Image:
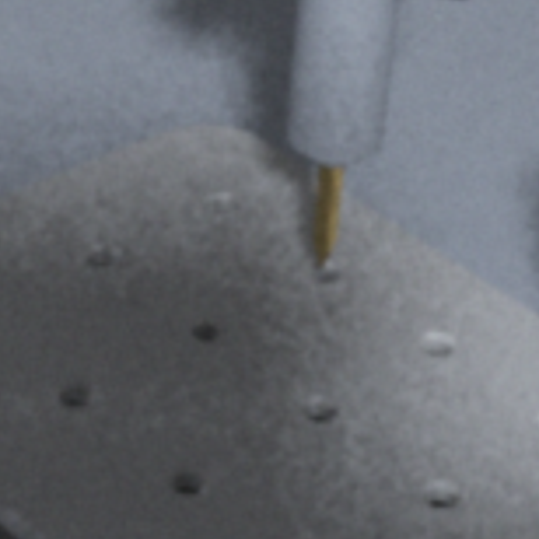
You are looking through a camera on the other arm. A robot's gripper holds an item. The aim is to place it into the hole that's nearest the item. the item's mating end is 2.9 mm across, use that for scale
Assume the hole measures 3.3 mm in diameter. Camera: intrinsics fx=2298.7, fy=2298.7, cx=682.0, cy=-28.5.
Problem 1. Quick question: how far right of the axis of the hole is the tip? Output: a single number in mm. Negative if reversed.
-0.6

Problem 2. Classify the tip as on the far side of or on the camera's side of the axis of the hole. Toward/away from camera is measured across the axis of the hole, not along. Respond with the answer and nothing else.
camera's side

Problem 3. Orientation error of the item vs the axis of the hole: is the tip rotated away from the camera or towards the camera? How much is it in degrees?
away, 2 degrees

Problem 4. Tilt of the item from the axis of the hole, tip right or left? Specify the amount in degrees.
0 degrees

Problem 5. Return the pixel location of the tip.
[321, 267]

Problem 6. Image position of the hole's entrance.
[326, 270]

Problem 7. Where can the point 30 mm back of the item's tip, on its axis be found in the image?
[343, 50]

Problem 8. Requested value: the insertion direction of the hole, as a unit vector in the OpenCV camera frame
[-0.16, 0.88, 0.44]

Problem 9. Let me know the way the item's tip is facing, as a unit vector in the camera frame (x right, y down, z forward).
[-0.16, 0.86, 0.48]

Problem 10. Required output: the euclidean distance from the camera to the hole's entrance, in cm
27.9 cm

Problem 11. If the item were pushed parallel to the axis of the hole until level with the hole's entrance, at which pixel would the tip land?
[319, 286]
